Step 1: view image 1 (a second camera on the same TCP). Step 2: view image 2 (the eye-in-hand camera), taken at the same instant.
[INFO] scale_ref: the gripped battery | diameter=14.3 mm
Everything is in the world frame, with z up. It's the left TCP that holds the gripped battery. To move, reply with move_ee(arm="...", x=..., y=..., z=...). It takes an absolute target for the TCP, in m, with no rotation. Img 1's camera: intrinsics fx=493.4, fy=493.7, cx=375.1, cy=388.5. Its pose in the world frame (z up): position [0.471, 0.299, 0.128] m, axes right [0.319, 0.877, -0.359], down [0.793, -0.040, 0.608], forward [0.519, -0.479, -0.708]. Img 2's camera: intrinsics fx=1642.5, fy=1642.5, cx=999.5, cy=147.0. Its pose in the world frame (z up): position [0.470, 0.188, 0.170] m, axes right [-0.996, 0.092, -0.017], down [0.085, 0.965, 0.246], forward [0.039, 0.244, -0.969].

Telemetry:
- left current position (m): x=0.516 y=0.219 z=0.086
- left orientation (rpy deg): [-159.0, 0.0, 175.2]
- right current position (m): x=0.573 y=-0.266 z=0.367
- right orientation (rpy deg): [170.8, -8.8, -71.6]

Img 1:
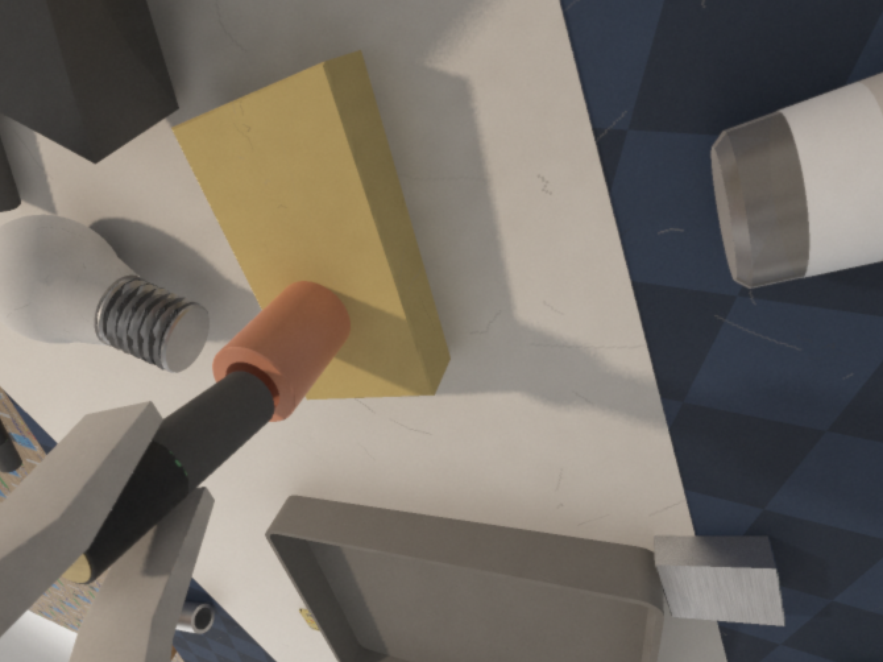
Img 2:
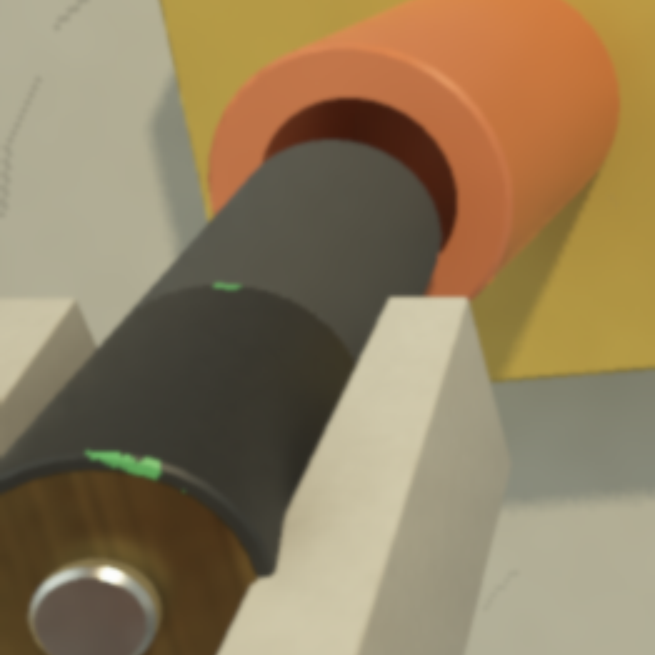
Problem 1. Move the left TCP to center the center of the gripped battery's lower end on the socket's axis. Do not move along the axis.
move_ee(arm="left", x=0.516, y=0.217, z=0.086)
